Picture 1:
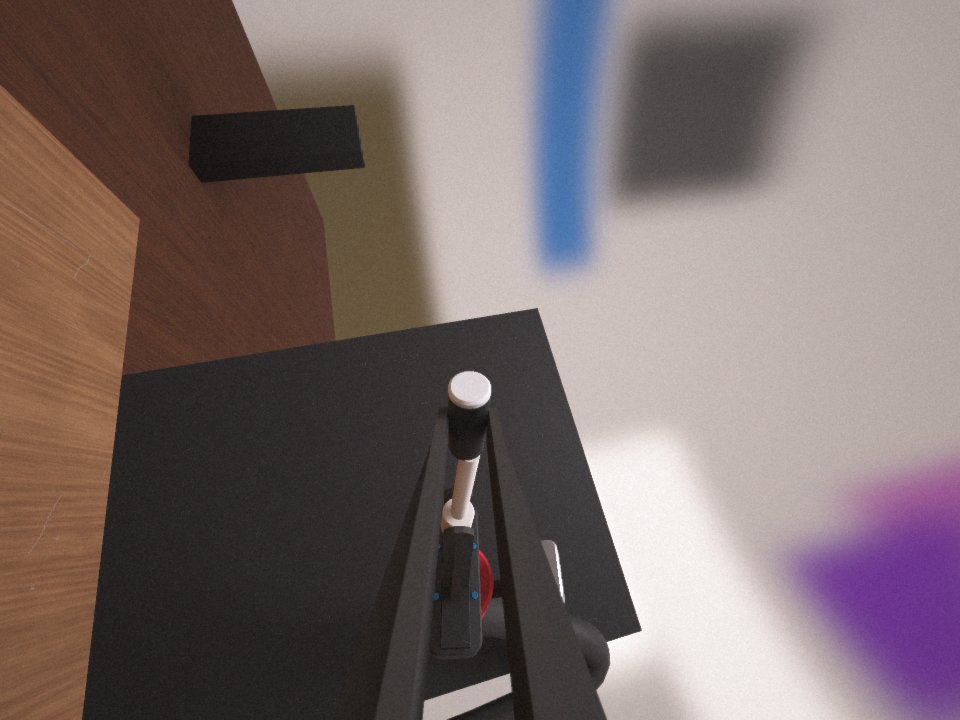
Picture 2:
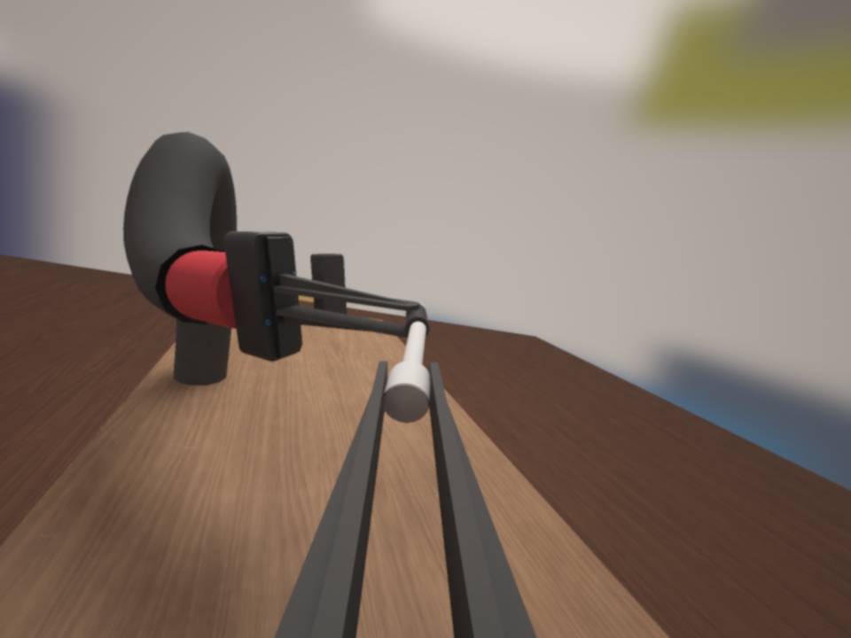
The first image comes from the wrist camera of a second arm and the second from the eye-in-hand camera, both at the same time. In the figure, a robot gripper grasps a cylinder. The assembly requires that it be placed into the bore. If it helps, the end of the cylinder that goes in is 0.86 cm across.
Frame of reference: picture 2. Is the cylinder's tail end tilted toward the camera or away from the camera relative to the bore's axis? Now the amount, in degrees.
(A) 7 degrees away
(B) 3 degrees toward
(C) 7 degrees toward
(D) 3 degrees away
D
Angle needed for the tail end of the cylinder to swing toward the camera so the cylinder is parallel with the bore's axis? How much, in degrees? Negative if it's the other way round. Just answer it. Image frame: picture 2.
3
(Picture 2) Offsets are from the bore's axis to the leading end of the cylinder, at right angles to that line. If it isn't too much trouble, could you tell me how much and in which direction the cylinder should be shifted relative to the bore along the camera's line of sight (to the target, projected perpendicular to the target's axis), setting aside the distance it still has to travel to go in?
1.9 mm away from the camera
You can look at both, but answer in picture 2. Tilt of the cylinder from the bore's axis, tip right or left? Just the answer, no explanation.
Right
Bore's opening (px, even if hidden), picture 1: [466, 444]
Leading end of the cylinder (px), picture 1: [470, 452]
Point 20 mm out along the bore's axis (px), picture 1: [464, 466]
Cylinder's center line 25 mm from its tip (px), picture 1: [464, 482]
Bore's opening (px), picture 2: [417, 328]
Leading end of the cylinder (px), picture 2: [418, 329]
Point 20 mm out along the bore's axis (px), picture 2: [418, 340]
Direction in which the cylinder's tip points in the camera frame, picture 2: [0.05, -0.35, 0.94]
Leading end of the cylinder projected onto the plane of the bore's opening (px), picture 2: [417, 325]
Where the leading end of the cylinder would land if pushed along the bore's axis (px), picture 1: [470, 444]
